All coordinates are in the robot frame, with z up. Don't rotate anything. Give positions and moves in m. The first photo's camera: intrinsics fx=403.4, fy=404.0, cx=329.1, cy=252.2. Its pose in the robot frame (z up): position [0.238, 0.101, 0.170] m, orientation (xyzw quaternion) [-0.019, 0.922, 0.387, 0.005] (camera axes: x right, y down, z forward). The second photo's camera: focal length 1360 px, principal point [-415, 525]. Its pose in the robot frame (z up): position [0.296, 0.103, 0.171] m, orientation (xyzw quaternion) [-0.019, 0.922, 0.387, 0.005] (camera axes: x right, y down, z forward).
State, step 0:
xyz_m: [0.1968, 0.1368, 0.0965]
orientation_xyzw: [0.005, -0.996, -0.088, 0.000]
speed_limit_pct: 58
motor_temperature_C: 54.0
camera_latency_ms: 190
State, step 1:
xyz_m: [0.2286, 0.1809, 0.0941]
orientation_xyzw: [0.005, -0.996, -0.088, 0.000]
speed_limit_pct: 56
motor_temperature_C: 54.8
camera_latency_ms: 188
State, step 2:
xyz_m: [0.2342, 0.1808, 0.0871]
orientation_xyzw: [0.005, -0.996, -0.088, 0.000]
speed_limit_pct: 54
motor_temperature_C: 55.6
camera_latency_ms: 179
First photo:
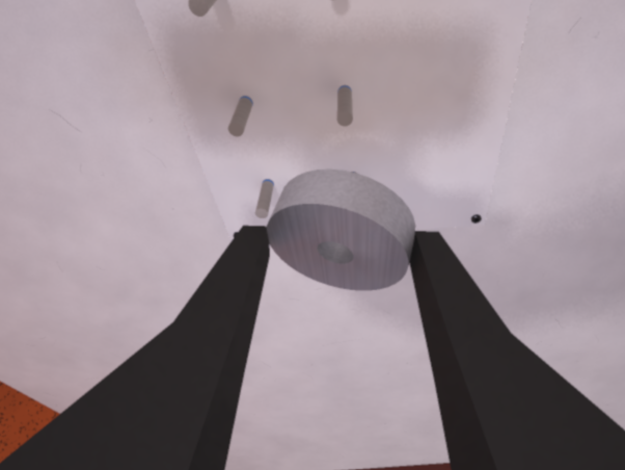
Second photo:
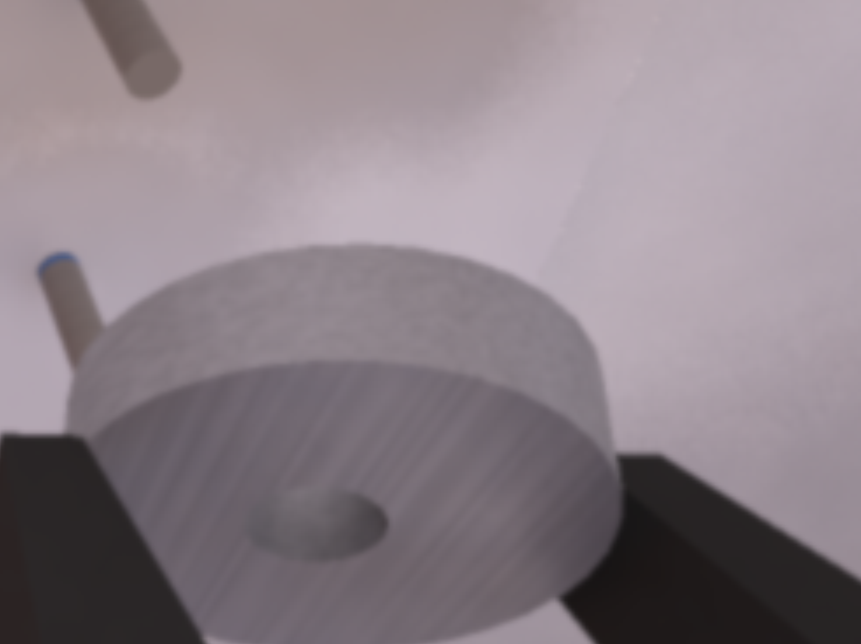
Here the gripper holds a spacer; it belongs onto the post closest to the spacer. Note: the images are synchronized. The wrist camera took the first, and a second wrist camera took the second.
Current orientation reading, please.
[0.005, -0.996, -0.088, 0.000]

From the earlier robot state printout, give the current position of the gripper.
[0.2342, 0.1808, 0.0871]

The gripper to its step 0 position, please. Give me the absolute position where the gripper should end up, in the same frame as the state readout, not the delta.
[0.1968, 0.1368, 0.0965]

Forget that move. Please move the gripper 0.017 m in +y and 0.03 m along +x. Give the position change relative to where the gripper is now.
[0.0300, 0.0170, 0.0000]
